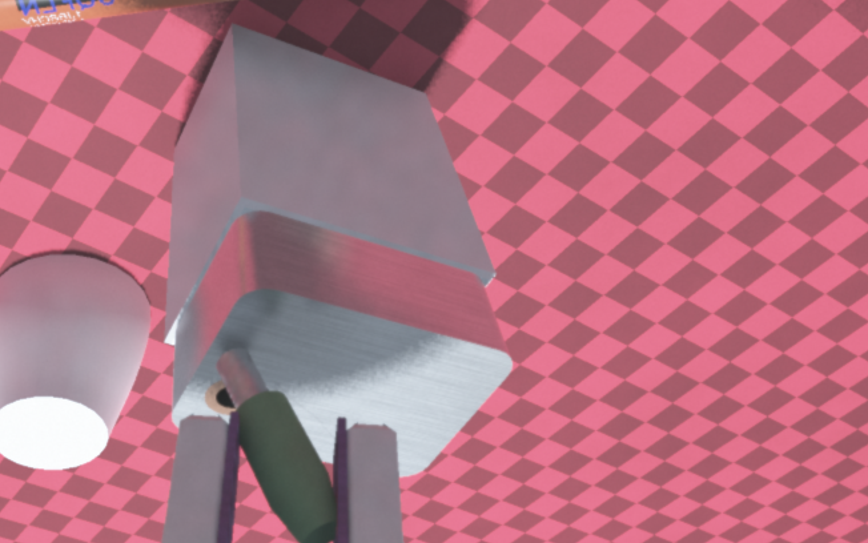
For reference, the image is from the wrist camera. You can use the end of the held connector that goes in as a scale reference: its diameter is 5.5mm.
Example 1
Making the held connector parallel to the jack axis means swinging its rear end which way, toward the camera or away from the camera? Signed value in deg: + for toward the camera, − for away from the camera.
2

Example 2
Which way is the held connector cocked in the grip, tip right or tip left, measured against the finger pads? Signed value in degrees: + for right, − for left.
-27

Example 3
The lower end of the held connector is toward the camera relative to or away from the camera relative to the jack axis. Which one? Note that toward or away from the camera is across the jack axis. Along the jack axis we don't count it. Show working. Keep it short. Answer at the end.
Tip at (230, 357), jack at (233, 396)
Gap along the axis ≈ 0.8 mm
Pushed straight in, it lands at (230, 352)
Its miss has a component of 44.0 px toward the camera
Scale that way ≈ 4.1 px/mm
Offset = 44.0 / 4.1 = 10.7 mm
Answer: Toward

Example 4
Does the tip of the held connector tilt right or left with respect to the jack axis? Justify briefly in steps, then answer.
Tip at (230, 357)
30 mm back along its center line: (318, 526)
If it were straight, that would be at (236, 542)
The difference has a component of 83.1 px right
At about 7.79 px/mm, that's 83.1 / 7.79 = 10.7 mm
Its rear end leans asin(10.7 / 30) = 21° that way, so its tip points left
Answer: Left

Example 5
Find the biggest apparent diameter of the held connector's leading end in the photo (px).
25 px

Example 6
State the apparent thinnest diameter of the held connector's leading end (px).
15 px

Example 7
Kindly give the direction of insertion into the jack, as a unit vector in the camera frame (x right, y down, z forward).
[-0.06, -0.59, 0.81]

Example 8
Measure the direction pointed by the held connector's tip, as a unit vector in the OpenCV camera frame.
[-0.41, -0.56, 0.72]
